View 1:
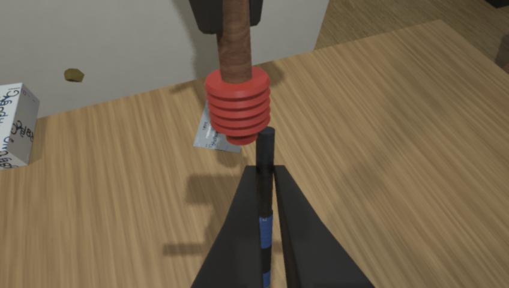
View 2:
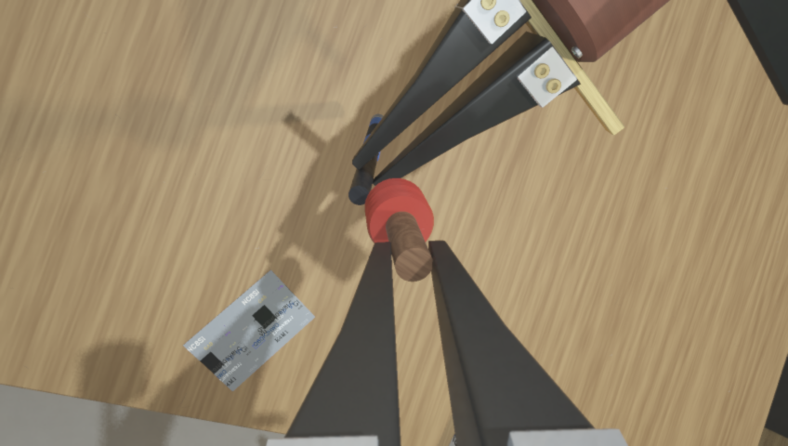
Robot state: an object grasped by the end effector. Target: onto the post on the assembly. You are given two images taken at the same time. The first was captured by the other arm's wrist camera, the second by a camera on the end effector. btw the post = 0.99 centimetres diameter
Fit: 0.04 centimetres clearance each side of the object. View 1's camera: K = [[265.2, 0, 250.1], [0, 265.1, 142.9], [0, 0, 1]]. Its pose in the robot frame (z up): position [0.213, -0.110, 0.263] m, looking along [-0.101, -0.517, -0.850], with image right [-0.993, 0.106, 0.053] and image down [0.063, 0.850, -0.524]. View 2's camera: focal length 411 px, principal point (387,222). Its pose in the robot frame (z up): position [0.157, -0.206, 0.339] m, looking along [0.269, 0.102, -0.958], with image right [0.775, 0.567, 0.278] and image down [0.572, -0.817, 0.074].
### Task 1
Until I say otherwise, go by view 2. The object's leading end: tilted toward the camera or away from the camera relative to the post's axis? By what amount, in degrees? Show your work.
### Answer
Leading end at (393,200)
50 mm back along its center line: (409,250)
If it were straight, that would be at (387,261)
The difference has a component of 14.0 px toward the camera
At about 2.4 px/mm, that's 14.0 / 2.4 = 5.8 mm
Its rear end leans asin(5.8 / 50) = 7° that way, so its leading end points away from the camera
Answer: Away, 7°

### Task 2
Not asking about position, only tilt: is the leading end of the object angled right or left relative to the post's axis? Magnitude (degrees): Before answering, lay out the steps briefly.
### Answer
Leading end at (393,200)
50 mm back along its center line: (409,250)
If it were straight, that would be at (387,261)
The difference has a component of 19.1 px right
At about 2.85 px/mm, that's 19.1 / 2.85 = 6.7 mm
Its rear end leans asin(6.7 / 50) = 8° that way, so its leading end points left
Answer: Left, 8°

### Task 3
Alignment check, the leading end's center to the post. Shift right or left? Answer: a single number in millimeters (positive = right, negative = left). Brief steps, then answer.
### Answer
Leading end at (393,200), post at (358,195)
Gap along the axis ≈ 2.0 mm
Pushed straight on, it lands at (393,198)
Its miss has a component of 34.1 px right
Scale that way ≈ 2.16 px/mm
Offset = 34.1 / 2.16 = 15.8 mm
Answer: -15.8

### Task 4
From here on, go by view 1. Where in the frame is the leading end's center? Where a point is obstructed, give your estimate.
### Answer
(241,135)

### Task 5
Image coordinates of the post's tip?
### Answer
(265,129)

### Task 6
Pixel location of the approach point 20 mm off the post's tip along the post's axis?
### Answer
(266,91)

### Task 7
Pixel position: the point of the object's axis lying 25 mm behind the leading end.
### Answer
(237,87)

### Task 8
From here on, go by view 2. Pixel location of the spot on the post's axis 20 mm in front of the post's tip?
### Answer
(353,215)

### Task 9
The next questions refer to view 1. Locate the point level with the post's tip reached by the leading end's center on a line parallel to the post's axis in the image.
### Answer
(241,139)

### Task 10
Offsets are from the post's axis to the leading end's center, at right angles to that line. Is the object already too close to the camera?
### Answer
Yes
